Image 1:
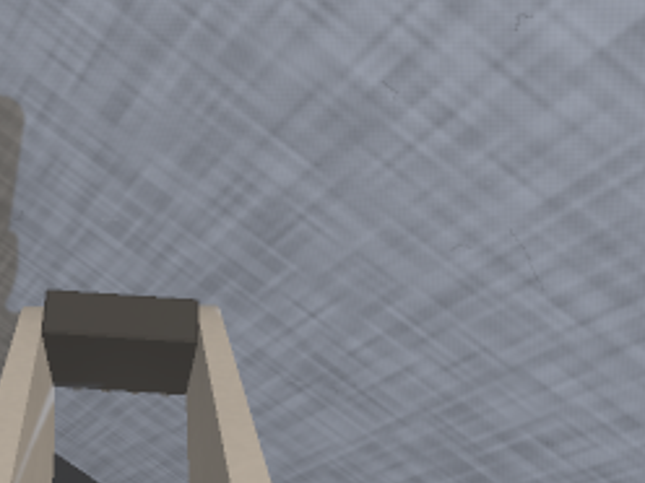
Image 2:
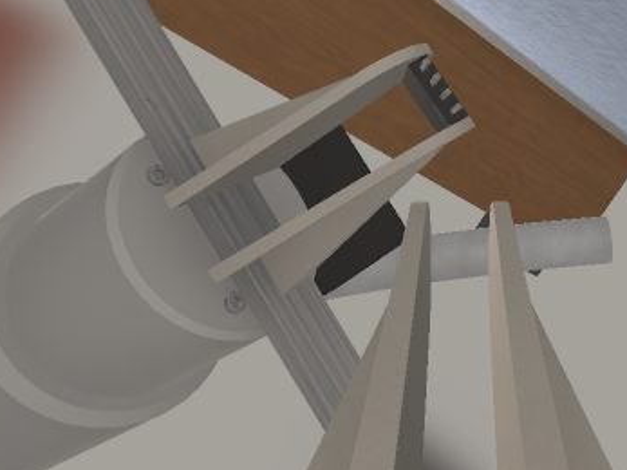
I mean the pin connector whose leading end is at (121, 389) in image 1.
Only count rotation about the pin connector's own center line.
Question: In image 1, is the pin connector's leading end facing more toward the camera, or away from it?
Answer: away

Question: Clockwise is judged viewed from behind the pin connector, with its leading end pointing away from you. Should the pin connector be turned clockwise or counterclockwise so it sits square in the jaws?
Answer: counterclockwise
